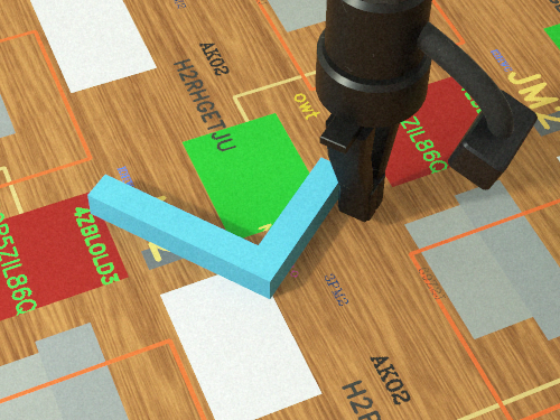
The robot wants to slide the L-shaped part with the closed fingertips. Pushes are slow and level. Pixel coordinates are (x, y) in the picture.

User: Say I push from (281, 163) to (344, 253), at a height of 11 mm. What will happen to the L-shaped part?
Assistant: It slides, and turns clockwise by about 45° (seen from above).
